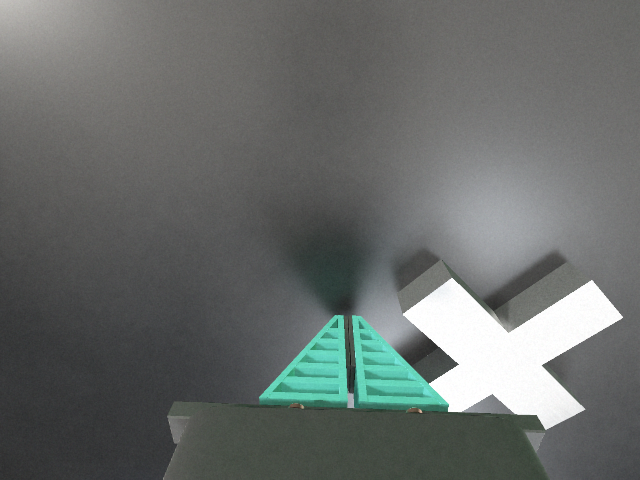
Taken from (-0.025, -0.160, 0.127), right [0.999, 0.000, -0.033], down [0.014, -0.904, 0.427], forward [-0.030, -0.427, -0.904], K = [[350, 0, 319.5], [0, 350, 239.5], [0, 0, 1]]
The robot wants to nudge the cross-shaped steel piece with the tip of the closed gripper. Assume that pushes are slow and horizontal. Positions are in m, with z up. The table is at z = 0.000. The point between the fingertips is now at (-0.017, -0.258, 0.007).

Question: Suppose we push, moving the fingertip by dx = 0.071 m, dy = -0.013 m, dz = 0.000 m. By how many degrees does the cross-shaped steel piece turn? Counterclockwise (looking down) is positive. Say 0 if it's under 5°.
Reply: 0

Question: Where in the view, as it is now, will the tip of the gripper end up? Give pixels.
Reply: (508, 356)

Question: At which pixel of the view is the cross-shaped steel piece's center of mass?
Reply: (492, 352)

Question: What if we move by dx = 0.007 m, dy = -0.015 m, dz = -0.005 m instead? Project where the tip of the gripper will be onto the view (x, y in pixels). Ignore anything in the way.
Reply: (360, 346)

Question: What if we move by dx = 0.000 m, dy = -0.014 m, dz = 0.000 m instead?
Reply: (346, 354)
